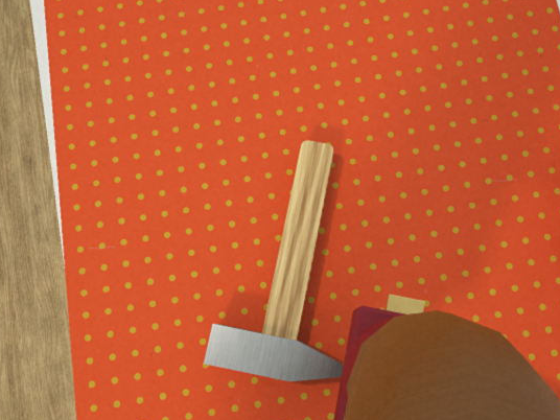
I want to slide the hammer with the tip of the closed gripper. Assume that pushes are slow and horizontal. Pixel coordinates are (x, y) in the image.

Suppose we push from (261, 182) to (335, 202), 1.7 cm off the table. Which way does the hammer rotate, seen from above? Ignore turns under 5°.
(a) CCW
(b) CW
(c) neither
b
